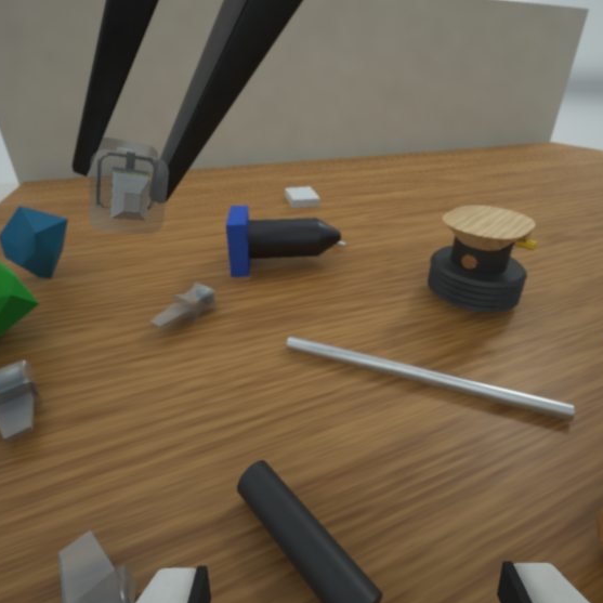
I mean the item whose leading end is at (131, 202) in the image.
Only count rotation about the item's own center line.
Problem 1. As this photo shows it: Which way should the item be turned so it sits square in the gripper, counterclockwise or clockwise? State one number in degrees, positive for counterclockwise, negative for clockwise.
-16
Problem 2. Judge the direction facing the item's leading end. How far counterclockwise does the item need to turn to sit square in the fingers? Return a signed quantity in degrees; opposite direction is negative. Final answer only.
-16
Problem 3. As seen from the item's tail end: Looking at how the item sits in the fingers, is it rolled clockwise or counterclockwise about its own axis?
Clockwise
